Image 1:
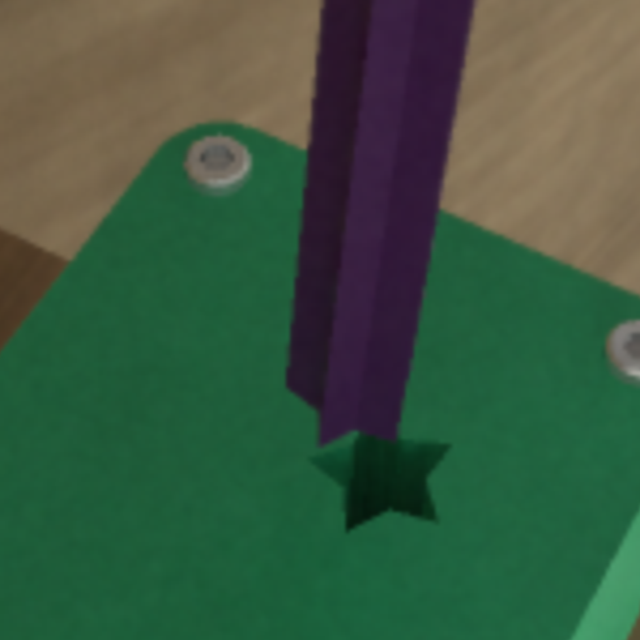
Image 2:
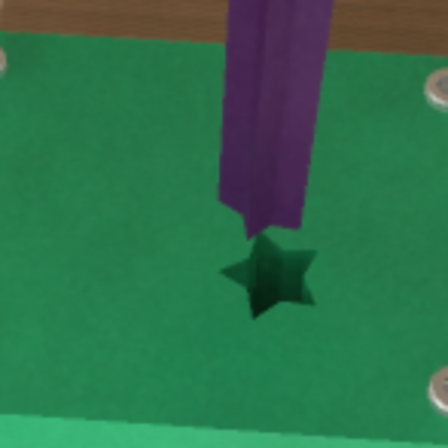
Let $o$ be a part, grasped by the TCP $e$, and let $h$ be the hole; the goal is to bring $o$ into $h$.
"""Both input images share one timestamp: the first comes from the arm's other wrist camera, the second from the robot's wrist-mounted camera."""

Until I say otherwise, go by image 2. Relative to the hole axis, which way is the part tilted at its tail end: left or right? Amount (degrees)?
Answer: right, 1.3°

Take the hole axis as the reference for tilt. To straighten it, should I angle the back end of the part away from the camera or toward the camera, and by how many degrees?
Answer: Away from the camera, 2.4 degrees

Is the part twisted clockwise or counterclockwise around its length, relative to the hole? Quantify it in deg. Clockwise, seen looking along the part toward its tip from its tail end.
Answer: 0.0°

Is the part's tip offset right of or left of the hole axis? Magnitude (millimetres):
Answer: left, 1.4 mm

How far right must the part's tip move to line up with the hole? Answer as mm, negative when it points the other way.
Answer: 1.4

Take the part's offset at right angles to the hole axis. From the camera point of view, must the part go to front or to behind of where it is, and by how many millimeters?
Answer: To front, 2.4 mm

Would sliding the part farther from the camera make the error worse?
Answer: Yes
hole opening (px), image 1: [382, 472]
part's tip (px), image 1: [349, 401]
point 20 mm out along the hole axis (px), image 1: [394, 317]
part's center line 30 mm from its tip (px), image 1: [387, 131]
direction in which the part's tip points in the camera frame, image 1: [-0.06, 0.61, 0.79]
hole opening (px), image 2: [272, 274]
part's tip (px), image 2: [263, 205]
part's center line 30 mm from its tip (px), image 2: [282, 29]
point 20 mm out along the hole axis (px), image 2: [280, 168]
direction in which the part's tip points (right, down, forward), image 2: [-0.01, 0.55, 0.84]
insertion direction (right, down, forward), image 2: [0.01, 0.59, 0.81]
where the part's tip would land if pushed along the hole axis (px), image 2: [261, 254]
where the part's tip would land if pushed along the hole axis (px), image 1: [346, 472]
